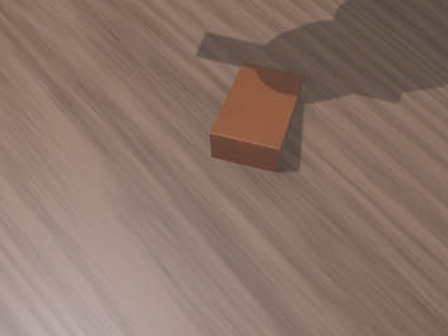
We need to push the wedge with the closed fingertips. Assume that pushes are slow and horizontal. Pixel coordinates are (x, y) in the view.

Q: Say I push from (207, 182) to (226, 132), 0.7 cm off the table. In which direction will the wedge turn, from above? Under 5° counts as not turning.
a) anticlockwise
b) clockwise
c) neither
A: b
